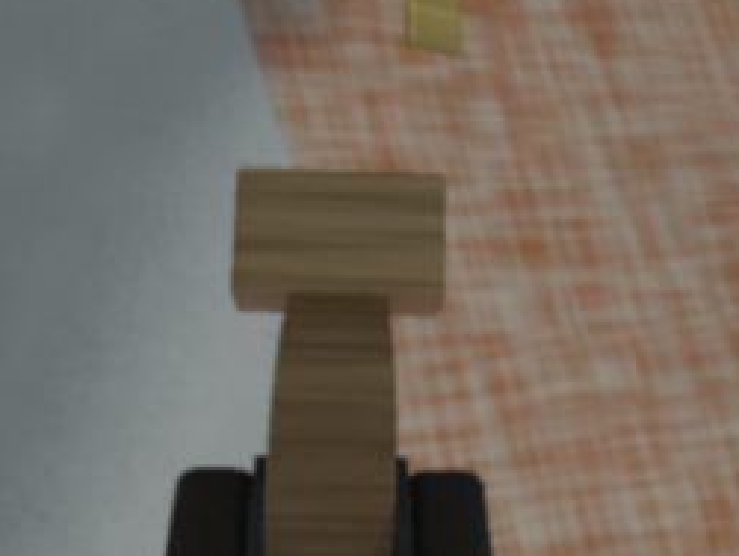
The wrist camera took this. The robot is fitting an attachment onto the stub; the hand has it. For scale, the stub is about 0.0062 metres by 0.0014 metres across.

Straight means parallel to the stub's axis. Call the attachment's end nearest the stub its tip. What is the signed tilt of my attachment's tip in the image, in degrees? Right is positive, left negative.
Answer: 2°
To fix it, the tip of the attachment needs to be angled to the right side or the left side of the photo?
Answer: It needs to be angled to the left side.
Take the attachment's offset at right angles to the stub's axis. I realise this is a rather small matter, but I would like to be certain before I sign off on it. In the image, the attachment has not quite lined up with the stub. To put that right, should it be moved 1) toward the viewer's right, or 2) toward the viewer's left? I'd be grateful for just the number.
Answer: 1
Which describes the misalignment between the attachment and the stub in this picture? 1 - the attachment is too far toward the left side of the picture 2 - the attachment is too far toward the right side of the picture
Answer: 1
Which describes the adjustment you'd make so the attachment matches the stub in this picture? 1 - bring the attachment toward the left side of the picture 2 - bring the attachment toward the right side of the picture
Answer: 2
